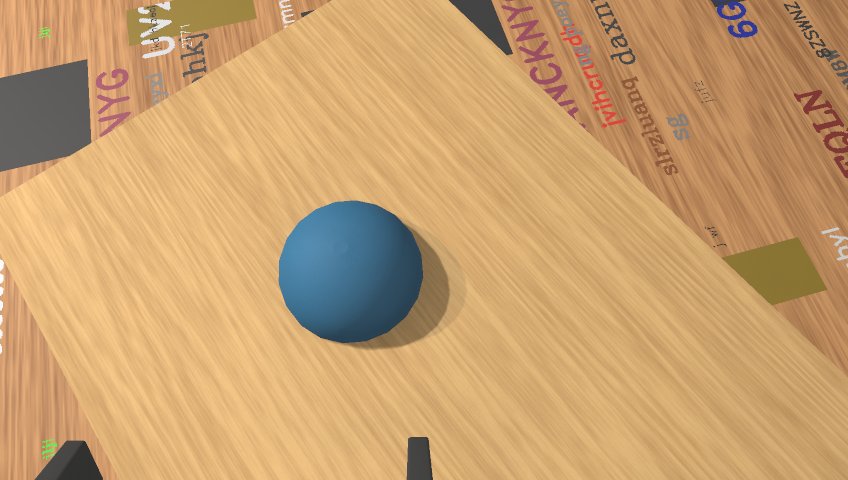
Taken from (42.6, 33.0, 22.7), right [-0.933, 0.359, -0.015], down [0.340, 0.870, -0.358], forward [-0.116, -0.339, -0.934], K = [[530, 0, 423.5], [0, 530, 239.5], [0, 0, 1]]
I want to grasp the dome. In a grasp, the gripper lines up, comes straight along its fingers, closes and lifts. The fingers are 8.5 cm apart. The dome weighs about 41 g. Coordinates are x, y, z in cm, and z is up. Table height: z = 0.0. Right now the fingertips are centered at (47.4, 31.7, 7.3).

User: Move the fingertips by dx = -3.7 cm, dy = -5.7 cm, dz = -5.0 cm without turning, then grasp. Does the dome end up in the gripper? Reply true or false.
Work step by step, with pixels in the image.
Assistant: Open fingertips: (240, 278) and (450, 275)
Their height above the table: 2.3 cm
Way in: clear.
The fingers overlap it by 1.0 cm from their tips.
They meet a corner or a slope.
That's too steep for friction to hold.
Answer: false
